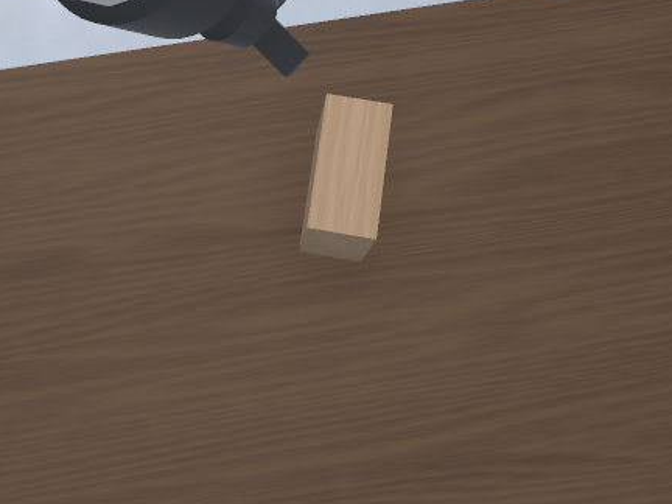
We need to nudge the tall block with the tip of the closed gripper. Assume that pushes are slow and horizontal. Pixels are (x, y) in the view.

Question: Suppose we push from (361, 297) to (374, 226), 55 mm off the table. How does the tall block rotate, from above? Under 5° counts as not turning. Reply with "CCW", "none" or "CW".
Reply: CCW
